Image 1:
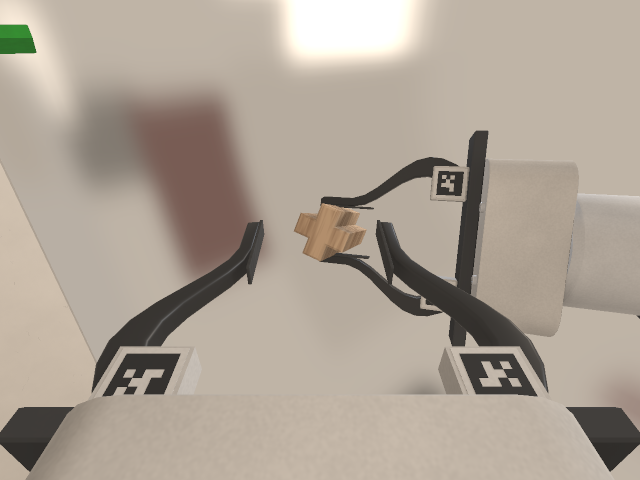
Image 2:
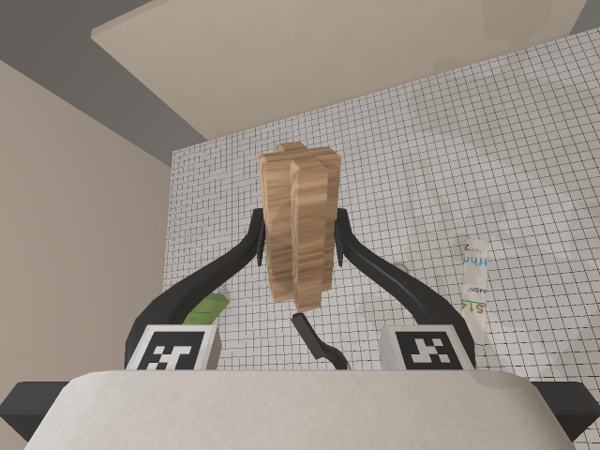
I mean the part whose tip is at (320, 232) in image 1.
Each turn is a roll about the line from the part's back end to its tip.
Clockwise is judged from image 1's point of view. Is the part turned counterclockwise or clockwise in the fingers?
clockwise

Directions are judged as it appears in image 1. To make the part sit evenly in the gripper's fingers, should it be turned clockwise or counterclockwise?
counterclockwise

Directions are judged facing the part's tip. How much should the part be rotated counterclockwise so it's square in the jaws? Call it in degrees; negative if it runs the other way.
+18

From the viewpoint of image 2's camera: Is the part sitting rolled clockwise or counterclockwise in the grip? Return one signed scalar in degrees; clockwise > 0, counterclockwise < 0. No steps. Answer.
-18
